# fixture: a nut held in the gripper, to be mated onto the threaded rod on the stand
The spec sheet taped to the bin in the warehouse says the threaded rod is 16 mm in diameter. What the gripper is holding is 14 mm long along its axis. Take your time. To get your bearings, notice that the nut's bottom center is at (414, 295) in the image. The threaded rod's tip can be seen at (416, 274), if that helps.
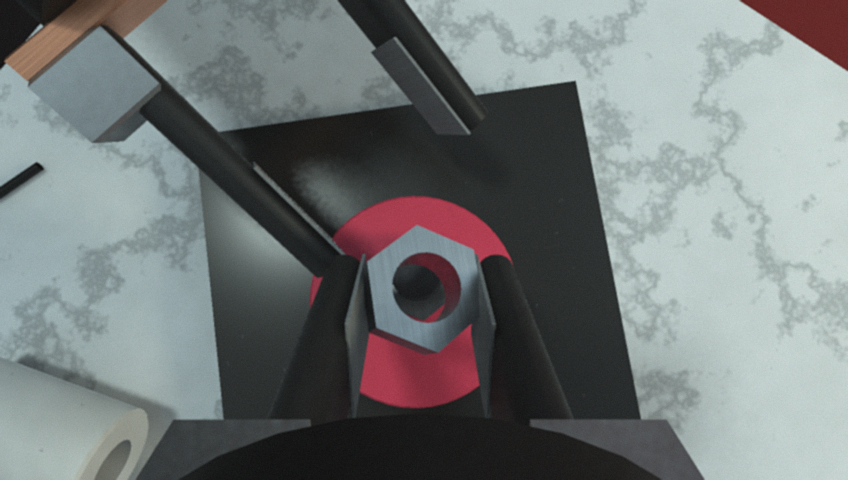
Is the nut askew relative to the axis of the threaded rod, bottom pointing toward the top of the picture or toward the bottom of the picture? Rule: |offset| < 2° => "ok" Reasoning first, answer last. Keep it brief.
Bottom at (414, 295)
10 mm back along its center line: (423, 289)
If it were straight, that would be at (413, 296)
The difference has a component of 6.7 px toward the top of the picture
At about 4.3 px/mm, that's 6.7 / 4.3 = 1.6 mm
Its back end leans asin(1.6 / 10) = 9° that way, so its bottom points toward the bottom of the picture
Answer: down

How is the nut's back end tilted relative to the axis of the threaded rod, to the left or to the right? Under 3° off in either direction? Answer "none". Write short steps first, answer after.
Bottom at (414, 295)
10 mm back along its center line: (423, 289)
If it were straight, that would be at (413, 296)
The difference has a component of 9.6 px to the right
At about 4.27 px/mm, that's 9.6 / 4.27 = 2.2 mm
Its back end leans asin(2.2 / 10) = 13° that way, so its bottom points to the left
Answer: right

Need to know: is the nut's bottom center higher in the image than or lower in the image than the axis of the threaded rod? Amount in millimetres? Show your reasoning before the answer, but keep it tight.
Bottom at (414, 295), threaded rod at (416, 274)
Gap along the axis ≈ 21.4 mm
Pushed straight on, it lands at (415, 295)
Its miss has a component of 21.3 px toward the bottom of the picture
Scale that way ≈ 3.39 px/mm
Offset = 21.3 / 3.39 = 6.3 mm
Answer: lower, 6.3 mm

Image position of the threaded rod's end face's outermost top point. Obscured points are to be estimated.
(416, 249)

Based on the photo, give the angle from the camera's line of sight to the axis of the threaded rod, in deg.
2°

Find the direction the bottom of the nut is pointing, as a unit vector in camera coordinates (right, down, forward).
[-0.23, 0.26, 0.94]

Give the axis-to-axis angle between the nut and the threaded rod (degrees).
16°
